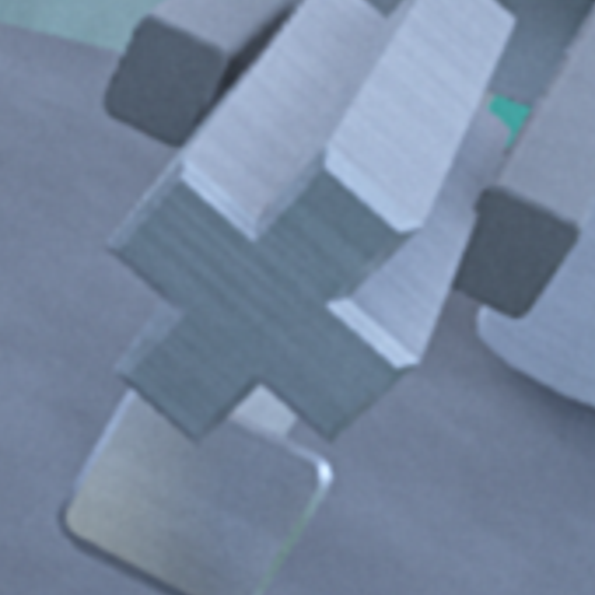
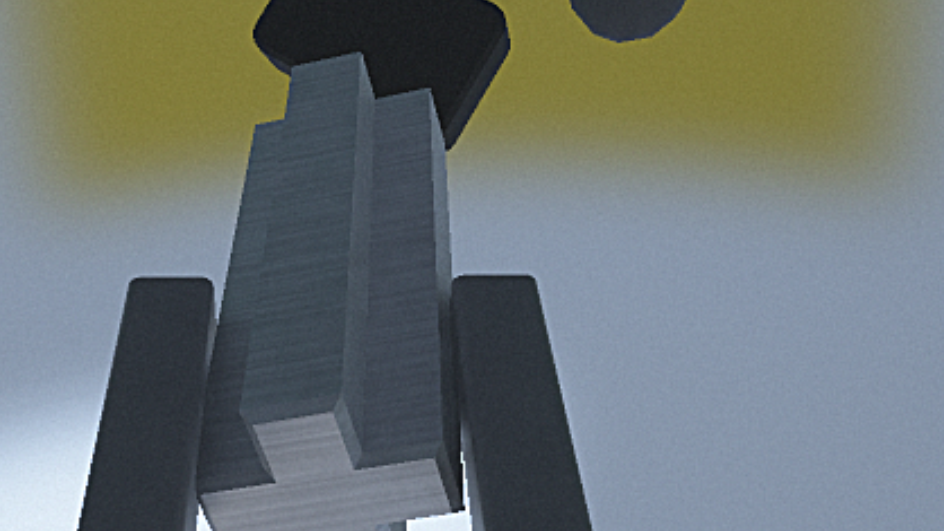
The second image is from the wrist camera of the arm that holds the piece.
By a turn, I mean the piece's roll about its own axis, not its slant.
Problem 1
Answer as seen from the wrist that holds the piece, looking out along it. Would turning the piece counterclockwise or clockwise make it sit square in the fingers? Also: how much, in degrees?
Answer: Clockwise, 15.0 degrees
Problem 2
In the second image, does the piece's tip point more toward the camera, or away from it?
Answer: Away
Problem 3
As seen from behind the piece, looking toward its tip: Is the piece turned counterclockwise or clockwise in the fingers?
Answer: Counterclockwise
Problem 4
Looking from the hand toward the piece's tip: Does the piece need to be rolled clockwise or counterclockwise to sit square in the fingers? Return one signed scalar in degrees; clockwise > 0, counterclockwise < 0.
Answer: 15.0
